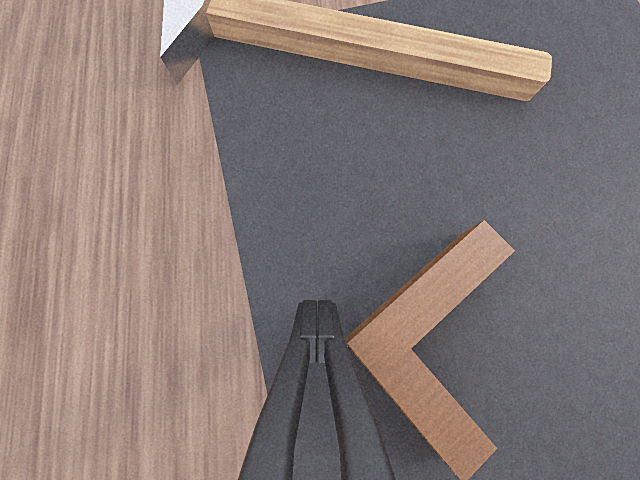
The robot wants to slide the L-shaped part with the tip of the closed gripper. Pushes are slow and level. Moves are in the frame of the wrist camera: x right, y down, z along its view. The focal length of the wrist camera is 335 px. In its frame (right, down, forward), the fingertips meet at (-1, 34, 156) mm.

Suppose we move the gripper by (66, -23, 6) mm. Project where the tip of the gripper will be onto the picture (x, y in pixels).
(453, 261)

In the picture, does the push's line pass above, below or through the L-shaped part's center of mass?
Above it

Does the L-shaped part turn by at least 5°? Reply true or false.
true
